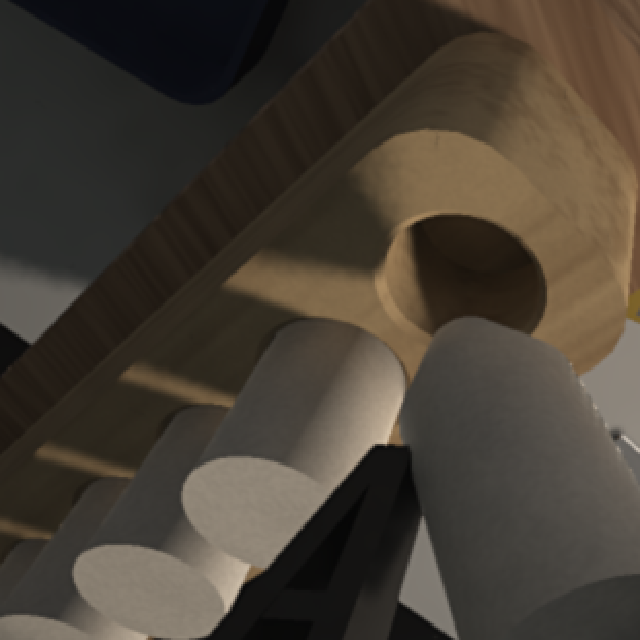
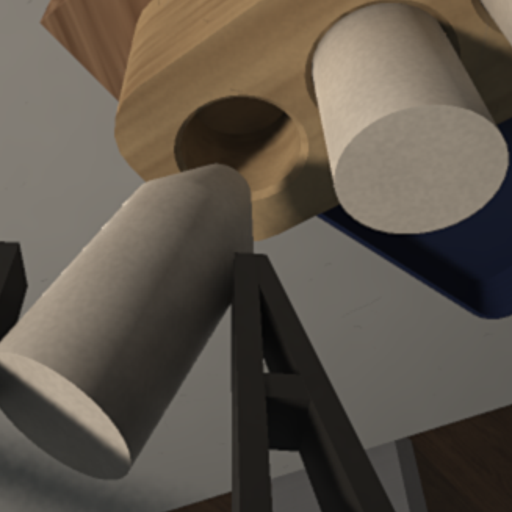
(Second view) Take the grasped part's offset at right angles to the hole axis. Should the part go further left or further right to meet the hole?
right
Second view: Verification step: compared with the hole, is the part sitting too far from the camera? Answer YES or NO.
NO
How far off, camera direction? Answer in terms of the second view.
1 mm too close to the camera.
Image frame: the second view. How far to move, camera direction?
1 mm away from the camera.
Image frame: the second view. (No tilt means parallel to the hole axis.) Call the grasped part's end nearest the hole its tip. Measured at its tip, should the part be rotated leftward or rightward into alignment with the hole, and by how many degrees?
Leftward, 25°
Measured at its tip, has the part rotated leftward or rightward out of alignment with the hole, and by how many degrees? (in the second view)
Rightward, 25°
